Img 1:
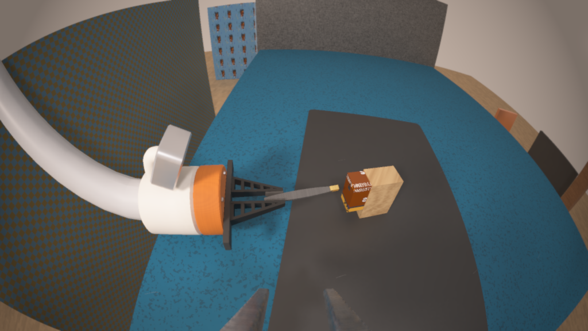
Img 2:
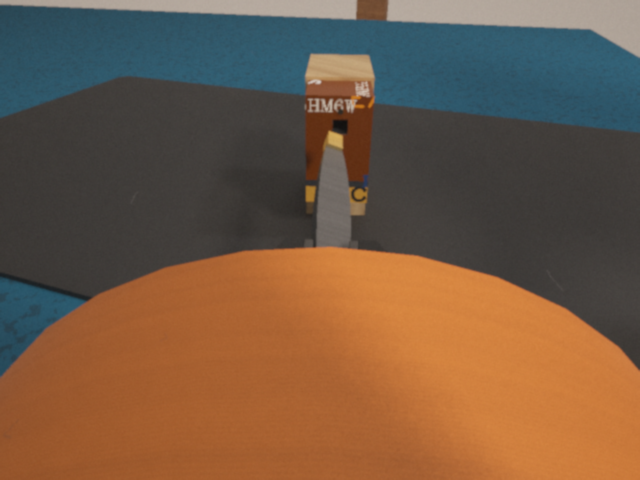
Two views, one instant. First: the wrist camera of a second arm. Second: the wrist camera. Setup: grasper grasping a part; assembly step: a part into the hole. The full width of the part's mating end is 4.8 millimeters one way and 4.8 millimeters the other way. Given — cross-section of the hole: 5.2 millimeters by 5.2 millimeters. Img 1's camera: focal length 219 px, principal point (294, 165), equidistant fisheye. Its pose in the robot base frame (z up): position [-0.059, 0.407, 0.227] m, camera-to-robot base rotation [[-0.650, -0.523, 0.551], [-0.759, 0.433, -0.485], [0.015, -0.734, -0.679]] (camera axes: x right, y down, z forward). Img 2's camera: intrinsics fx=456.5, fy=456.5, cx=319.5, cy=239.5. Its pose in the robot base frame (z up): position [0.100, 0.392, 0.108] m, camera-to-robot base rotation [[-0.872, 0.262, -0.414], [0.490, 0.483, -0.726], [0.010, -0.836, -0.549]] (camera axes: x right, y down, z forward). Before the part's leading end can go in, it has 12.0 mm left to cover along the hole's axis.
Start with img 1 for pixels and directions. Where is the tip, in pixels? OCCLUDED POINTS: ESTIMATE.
(338, 187)
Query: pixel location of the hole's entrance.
(349, 187)
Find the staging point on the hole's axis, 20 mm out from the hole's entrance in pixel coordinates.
(331, 190)
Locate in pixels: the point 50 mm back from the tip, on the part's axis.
(292, 195)
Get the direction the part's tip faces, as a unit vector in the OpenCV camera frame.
[0.98, -0.16, 0.08]
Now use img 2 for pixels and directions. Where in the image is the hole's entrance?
(340, 127)
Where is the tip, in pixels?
(333, 139)
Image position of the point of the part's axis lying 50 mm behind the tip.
(331, 229)
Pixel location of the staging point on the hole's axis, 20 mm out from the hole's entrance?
(340, 148)
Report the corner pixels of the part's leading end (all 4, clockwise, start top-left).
(328, 130), (342, 135), (337, 147), (323, 143)
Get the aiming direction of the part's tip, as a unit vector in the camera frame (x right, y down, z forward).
[0.03, -0.61, 0.79]
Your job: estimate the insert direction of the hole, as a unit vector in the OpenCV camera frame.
[0.04, -0.55, 0.84]
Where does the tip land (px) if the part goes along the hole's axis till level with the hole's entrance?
(333, 126)
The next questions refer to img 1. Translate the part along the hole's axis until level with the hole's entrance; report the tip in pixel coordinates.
(348, 186)
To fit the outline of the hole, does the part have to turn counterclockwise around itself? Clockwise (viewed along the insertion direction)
Yes
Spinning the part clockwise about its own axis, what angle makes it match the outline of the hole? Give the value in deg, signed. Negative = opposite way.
-20
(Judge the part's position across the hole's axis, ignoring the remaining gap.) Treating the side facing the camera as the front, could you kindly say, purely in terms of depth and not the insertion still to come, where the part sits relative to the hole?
Behind it
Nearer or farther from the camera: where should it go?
nearer
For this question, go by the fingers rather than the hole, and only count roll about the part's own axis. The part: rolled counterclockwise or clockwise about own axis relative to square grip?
Clockwise
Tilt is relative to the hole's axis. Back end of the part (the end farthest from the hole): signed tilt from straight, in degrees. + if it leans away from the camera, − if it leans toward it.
3°
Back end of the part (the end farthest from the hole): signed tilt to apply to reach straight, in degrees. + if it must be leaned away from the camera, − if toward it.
-3°
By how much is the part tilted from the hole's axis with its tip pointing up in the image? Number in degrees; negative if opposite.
3
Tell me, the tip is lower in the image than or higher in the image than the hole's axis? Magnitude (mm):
Higher, 2 mm
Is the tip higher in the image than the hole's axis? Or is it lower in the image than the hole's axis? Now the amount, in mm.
Higher, 2 mm
